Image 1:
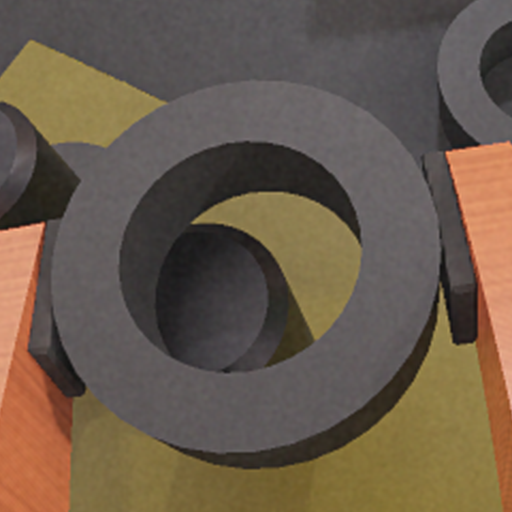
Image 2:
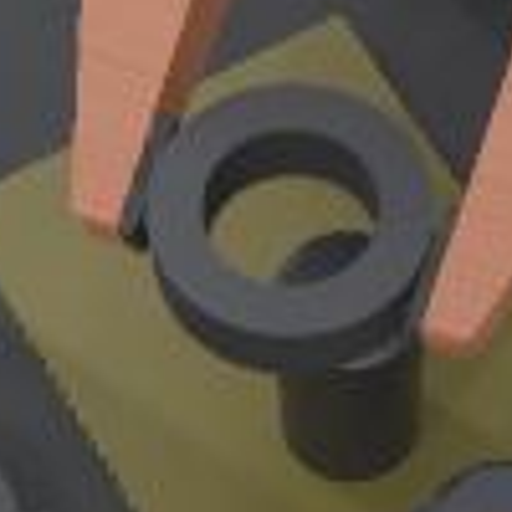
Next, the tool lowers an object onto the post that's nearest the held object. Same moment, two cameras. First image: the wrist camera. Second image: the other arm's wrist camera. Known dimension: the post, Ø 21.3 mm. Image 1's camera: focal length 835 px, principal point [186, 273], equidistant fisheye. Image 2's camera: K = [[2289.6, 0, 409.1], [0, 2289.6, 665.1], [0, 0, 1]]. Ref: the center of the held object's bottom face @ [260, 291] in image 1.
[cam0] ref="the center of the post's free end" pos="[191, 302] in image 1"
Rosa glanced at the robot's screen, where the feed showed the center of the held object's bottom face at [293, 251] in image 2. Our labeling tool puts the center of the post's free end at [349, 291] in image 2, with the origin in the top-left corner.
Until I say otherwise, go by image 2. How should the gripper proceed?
Shift the object 7.3 mm right and 4.3 mm towards the camera. Then push it straight on.
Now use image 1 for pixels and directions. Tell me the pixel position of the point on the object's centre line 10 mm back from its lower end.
[239, 256]
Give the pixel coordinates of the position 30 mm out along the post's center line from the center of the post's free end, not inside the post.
[92, 184]
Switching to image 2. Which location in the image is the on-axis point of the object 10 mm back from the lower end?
[291, 212]
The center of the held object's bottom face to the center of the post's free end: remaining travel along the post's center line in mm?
3.6 mm
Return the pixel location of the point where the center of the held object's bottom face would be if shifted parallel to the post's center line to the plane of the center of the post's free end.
[294, 264]
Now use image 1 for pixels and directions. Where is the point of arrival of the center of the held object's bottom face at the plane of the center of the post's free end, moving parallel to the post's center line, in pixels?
[266, 302]
